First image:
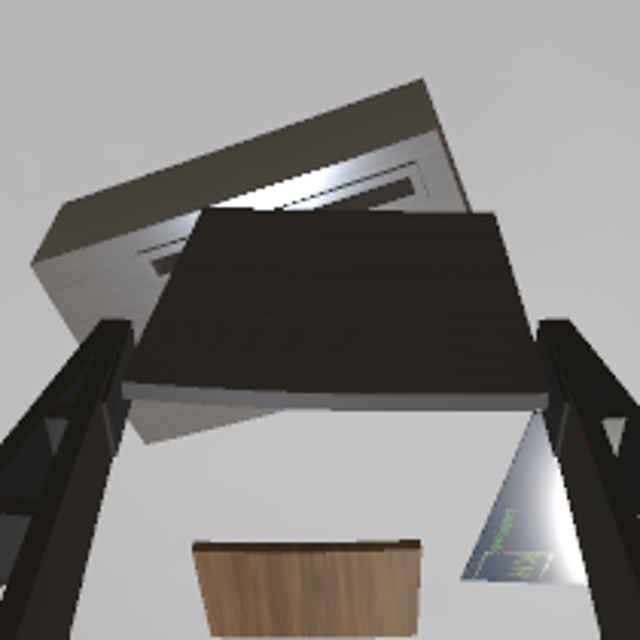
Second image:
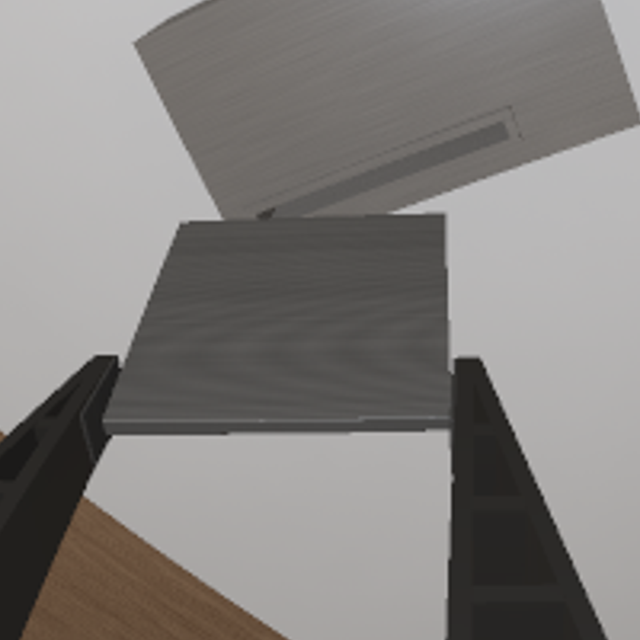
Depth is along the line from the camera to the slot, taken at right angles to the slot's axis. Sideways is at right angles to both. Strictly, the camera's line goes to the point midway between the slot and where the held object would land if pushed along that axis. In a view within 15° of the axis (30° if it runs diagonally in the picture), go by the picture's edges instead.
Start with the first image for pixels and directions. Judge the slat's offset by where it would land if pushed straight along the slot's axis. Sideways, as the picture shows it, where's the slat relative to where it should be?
Too far right
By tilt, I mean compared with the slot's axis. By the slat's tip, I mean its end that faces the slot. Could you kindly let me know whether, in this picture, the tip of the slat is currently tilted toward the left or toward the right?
The tip is tilted toward the right.
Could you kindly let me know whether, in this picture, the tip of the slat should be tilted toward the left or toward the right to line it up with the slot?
The tip should be tilted toward the left.
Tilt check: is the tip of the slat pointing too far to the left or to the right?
right
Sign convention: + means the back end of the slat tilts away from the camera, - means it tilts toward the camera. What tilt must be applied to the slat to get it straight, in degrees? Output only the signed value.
+7
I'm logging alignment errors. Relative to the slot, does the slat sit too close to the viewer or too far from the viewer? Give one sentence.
It sits too close to the viewer.
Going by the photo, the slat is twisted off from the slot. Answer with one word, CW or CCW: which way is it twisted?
CW
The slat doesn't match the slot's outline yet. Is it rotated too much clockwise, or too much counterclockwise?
It's rotated too much clockwise.
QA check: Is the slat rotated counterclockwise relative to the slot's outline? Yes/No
No
